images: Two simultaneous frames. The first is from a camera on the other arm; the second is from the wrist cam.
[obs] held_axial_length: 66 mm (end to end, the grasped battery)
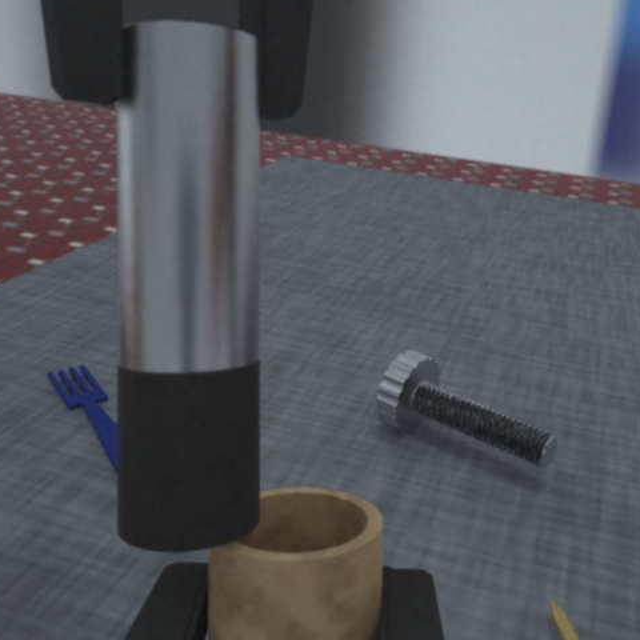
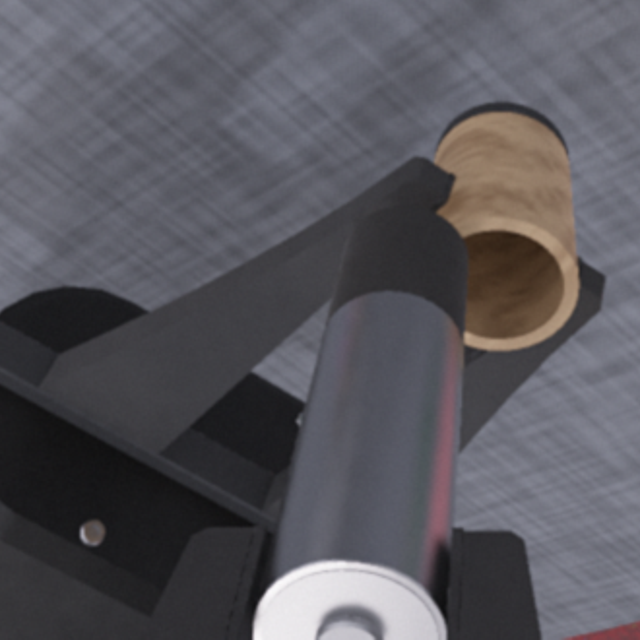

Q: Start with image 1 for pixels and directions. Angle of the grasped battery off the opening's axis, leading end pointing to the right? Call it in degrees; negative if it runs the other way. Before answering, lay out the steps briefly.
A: Leading end at (190, 525)
50 mm back along its center line: (189, 150)
If it were straight, that would be at (191, 149)
The difference has a component of 3.2 px to the left
At about 7.85 px/mm, that's 3.2 / 7.85 = 0.4 mm
Its back end leans asin(0.4 / 50) = 0° that way
So: 0
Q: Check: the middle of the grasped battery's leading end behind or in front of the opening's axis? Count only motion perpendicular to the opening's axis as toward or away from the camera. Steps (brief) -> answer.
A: Image 1: leading end at (190, 525), opening at (296, 520)
Image 2: leading end at (406, 258), opening at (497, 285)
Let g be the gap along the axis, d the offset away from image 1's camera, and s the offset to the right in image 1
s ≈ -14.2 mm
In image 1 it looks -0.3 mm out along the axis: 0.92 g + 0.39 d + 0.03 s = -0.3
In image 2 it looks -3.4 mm out along the axis: 0.59 g - 0.74 d + 0.32 s = -3.4
Solving: g = 0.6 mm, d = -1.1 mm
So: In front
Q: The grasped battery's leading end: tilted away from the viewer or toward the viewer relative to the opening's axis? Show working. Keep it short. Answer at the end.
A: Leading end at (190, 525)
50 mm back along its center line: (189, 150)
If it were straight, that would be at (191, 149)
The difference has a component of 1.8 px away from the viewer
At about 0.69 px/mm, that's 1.8 / 0.69 = 2.6 mm
Its back end leans asin(2.6 / 50) = 3° that way, so its leading end points toward the viewer
So: Toward
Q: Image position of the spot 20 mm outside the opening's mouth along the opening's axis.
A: (298, 377)
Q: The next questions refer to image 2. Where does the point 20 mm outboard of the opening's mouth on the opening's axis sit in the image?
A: (495, 377)
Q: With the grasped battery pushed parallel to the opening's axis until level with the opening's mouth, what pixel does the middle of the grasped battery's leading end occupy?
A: (406, 256)
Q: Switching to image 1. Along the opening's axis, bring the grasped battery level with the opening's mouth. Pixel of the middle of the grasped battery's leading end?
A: (190, 530)
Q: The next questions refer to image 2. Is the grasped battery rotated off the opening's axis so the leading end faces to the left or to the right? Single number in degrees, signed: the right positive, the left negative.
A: -1
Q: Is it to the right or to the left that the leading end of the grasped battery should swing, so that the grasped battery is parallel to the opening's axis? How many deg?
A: Right, 1°
